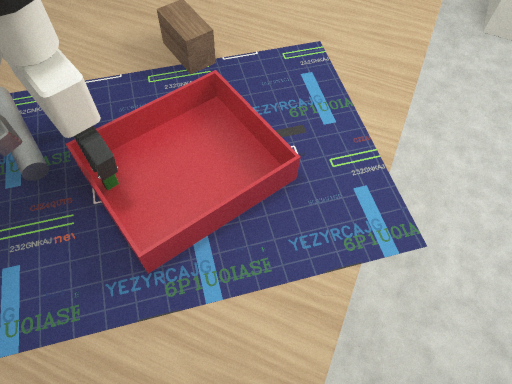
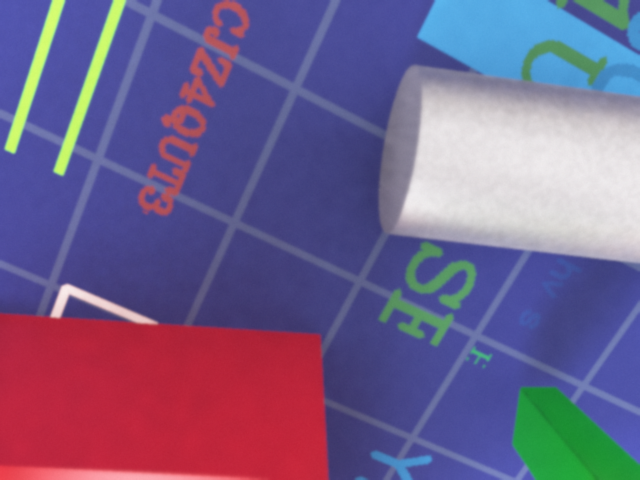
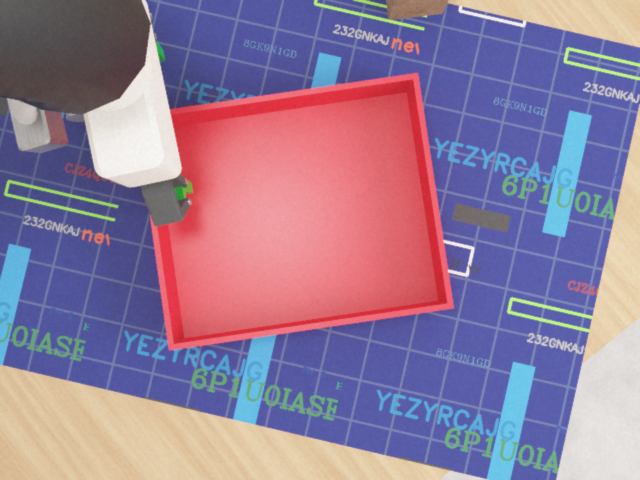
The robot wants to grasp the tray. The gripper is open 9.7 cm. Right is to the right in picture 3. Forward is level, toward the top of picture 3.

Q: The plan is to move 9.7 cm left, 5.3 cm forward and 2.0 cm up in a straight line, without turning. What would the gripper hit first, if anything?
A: The tray
